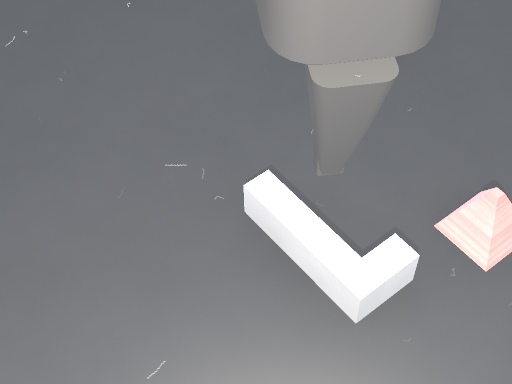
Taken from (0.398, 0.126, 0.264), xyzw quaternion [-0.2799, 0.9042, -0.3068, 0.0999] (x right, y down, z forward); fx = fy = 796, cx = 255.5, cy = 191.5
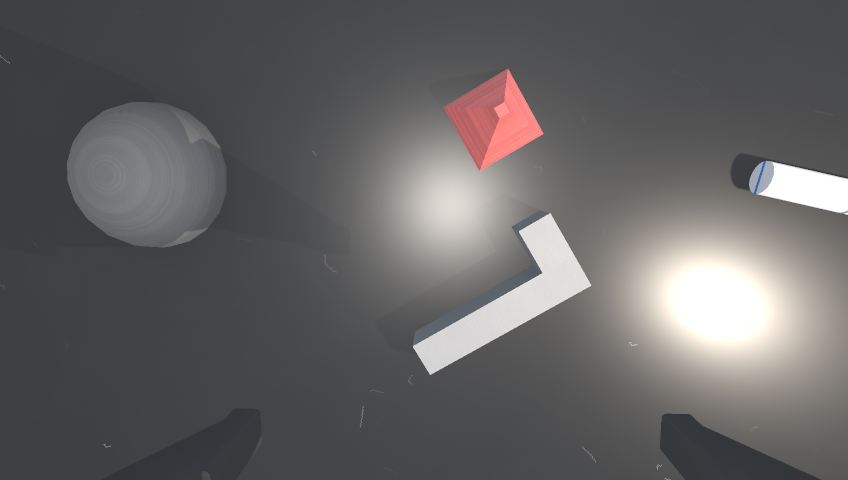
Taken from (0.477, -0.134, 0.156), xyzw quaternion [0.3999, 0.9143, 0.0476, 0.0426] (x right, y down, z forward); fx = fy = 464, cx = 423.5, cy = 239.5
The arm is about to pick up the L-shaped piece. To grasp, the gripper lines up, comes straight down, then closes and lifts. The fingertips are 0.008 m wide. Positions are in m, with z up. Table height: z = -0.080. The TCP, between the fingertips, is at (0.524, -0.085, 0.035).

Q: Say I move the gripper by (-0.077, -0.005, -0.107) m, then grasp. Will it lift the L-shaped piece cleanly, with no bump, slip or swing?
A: No

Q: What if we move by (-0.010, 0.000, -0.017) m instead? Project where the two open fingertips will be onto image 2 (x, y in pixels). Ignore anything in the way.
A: (303, 376) and (656, 379)

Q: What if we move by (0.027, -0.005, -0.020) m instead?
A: (221, 441) and (557, 446)

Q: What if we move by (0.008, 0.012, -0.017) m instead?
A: (295, 439) and (642, 444)

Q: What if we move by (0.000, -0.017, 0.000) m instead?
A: (216, 387) and (616, 391)
